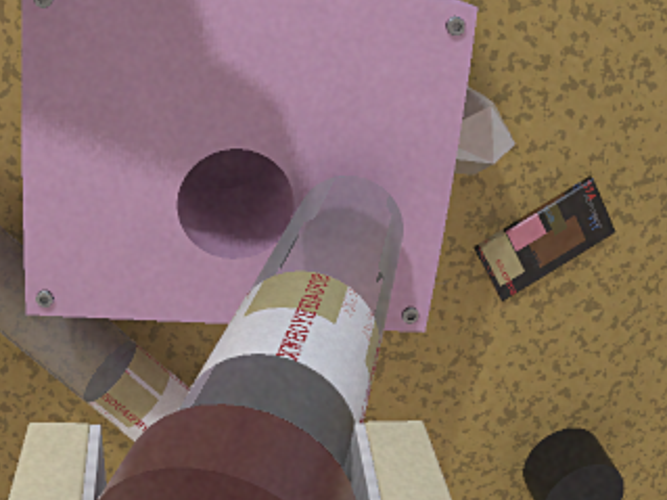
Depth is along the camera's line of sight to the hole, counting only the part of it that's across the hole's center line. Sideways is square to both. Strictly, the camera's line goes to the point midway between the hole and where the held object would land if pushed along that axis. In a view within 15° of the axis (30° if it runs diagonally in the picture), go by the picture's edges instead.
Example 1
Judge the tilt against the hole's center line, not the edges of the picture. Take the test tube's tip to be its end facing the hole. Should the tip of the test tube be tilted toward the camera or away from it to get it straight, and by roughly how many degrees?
Toward the camera, 8°
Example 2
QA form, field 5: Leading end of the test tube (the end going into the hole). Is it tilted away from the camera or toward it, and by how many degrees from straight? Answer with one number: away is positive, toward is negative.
8°
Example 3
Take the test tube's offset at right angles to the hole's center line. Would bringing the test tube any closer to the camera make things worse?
No
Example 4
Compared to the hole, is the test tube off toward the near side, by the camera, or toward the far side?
Toward the far side, 12.8 mm.
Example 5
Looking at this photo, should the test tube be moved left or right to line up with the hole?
It should be moved left.
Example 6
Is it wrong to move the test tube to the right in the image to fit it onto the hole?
Yes
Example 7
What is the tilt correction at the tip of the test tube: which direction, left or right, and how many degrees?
Left, 16°
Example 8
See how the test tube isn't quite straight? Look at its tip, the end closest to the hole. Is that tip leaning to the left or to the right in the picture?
Right
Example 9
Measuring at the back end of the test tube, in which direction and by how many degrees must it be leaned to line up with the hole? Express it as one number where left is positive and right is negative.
-16°
